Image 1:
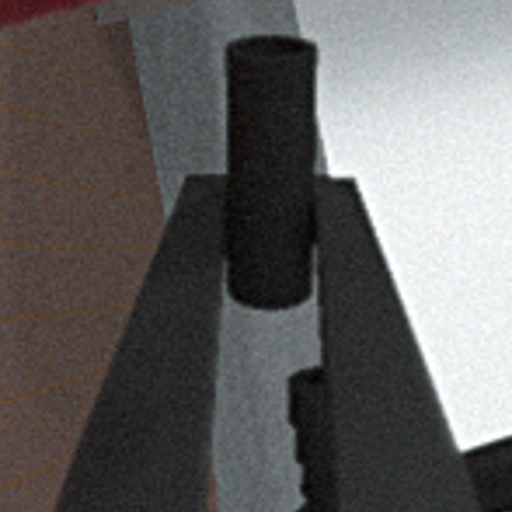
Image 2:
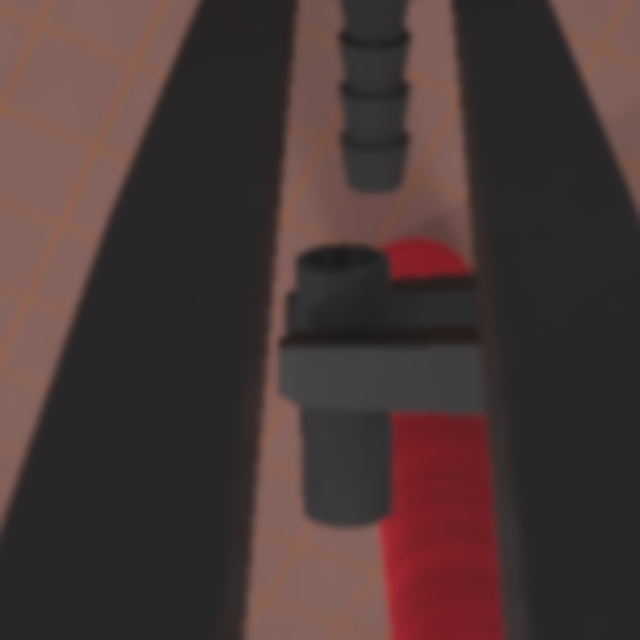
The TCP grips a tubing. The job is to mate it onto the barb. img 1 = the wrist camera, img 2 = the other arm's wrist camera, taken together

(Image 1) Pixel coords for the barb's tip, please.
x=311, y=378

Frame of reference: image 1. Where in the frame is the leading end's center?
x=270, y=292

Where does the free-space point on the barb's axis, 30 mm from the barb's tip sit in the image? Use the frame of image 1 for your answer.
x=268, y=132

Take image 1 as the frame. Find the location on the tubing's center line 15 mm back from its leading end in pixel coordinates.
x=271, y=169

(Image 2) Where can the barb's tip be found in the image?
x=374, y=182

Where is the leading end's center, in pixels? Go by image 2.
x=342, y=256

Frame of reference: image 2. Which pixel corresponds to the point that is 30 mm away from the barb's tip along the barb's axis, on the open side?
x=374, y=436

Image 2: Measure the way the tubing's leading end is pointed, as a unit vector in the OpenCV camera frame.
[-0.01, -0.99, -0.12]

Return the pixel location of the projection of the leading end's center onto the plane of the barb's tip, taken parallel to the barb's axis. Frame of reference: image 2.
x=341, y=168

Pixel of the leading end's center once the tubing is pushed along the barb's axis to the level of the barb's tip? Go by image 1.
x=283, y=368

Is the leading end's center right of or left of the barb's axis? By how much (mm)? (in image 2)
3.2 mm left

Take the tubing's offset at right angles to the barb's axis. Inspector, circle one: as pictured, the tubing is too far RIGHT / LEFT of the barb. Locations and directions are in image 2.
Left

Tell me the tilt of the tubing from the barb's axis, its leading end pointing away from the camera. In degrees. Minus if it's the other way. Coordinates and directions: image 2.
10

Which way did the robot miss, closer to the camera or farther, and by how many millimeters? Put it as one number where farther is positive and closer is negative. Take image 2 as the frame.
+3.2 mm

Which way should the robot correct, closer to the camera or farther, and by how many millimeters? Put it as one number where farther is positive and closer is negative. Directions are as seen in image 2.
-3.2 mm
